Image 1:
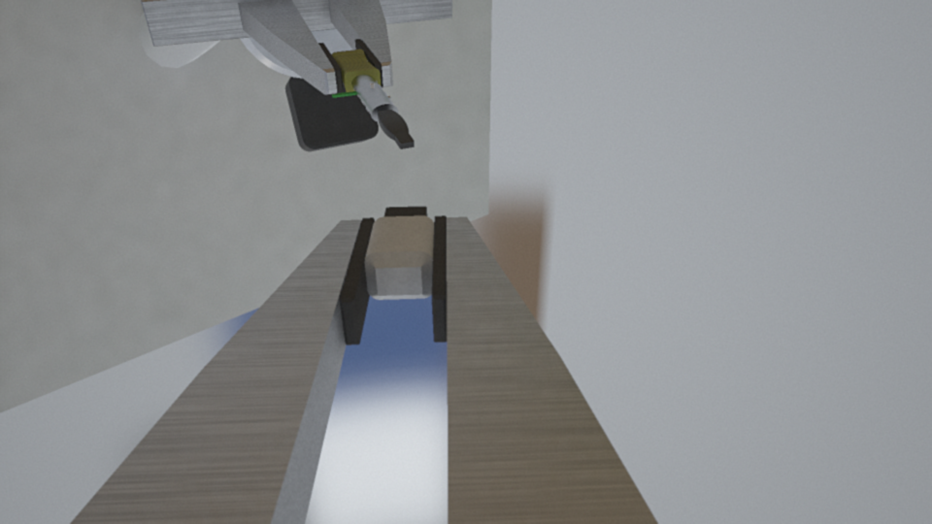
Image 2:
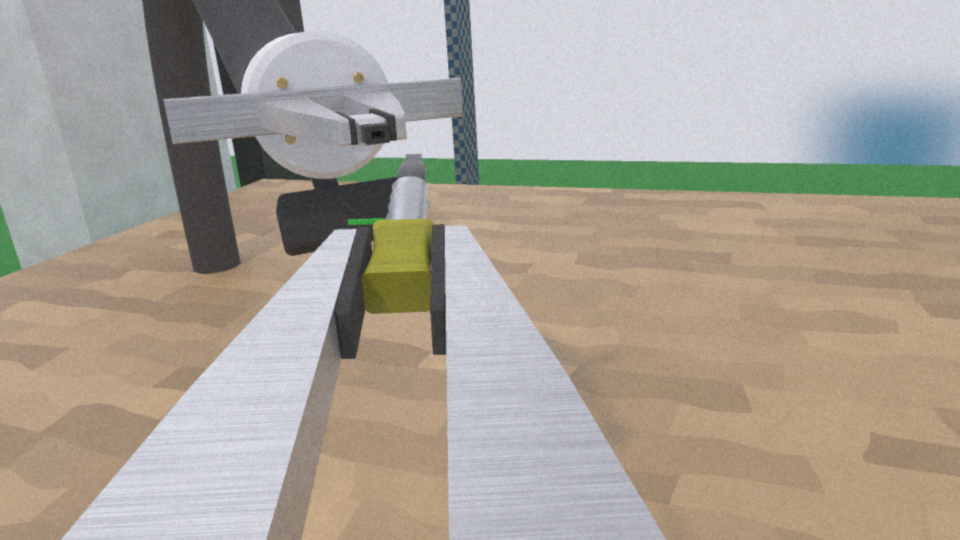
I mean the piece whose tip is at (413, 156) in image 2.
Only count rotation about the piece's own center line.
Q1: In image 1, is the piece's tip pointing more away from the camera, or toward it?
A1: toward
